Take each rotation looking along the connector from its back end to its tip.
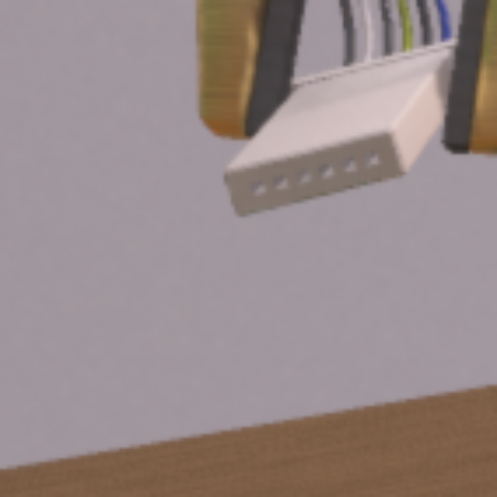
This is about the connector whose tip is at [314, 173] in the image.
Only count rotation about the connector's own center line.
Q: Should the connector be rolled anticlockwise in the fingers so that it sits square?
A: yes

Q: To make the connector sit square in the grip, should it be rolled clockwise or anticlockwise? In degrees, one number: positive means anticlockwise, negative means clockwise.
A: 19
